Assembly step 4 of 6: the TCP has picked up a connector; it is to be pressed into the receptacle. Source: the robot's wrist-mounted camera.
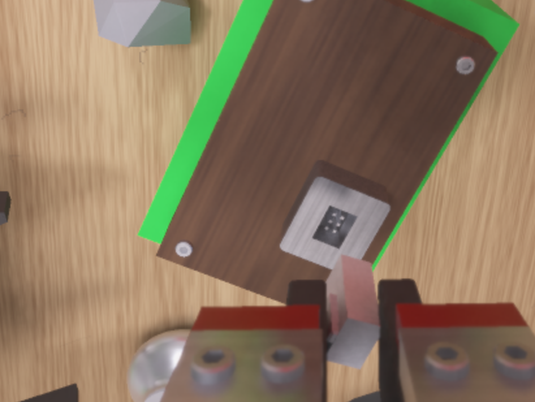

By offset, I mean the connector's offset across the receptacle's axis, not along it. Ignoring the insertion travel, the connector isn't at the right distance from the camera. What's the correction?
Move it farther from the camera.
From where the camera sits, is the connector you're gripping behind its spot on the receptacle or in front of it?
In front
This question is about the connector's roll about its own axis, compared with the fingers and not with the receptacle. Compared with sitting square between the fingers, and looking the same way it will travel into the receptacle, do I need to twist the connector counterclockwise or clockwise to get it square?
counterclockwise
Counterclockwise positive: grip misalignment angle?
-23.4°
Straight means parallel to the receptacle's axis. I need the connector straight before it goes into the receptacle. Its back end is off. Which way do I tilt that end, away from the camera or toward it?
Toward the camera.
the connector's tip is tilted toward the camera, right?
yes
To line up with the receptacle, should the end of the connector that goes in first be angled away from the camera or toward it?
away
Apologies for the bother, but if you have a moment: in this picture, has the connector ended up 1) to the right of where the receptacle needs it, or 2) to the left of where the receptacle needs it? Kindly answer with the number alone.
1
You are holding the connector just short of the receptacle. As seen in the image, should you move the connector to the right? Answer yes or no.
No
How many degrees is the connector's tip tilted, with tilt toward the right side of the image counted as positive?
-2.3°
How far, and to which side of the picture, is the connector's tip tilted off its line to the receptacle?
2.3° to the left
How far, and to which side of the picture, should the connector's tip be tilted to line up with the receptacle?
2.3° to the right
